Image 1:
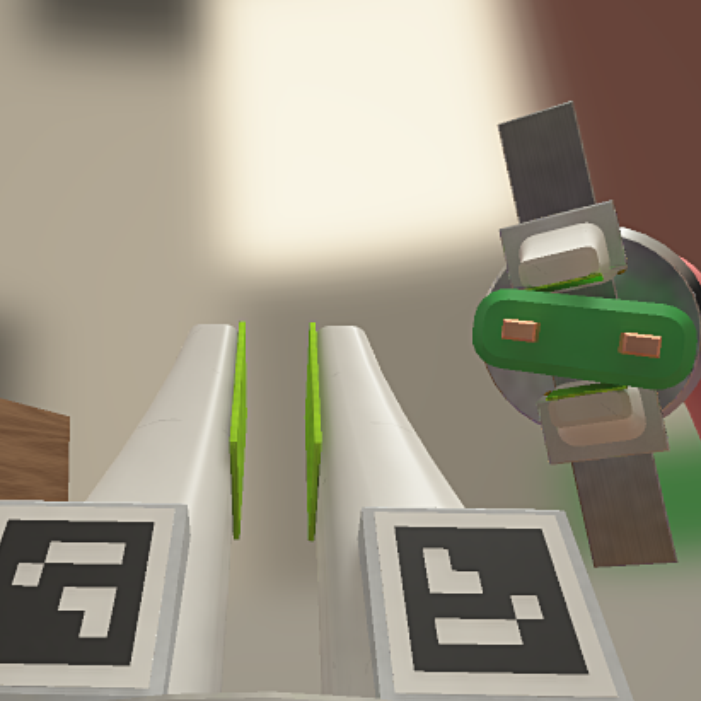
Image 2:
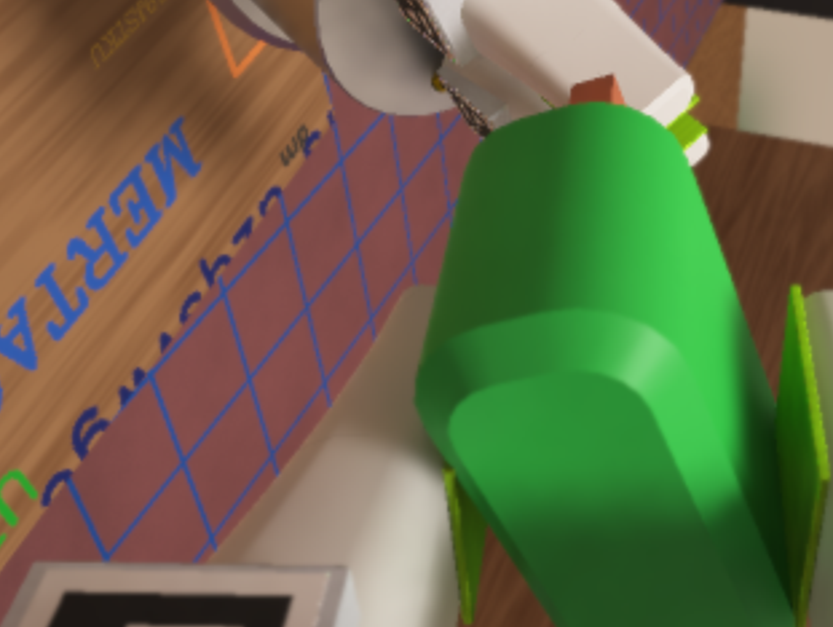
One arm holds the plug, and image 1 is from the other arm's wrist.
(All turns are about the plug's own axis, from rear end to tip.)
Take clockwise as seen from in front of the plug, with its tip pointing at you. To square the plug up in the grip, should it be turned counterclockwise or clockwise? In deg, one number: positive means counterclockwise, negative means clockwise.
19
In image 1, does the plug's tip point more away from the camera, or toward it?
Toward
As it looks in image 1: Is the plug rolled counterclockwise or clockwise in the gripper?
Clockwise
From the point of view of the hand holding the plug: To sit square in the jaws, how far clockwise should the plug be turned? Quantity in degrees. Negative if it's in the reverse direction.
19
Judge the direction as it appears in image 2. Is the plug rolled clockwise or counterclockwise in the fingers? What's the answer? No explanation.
Counterclockwise
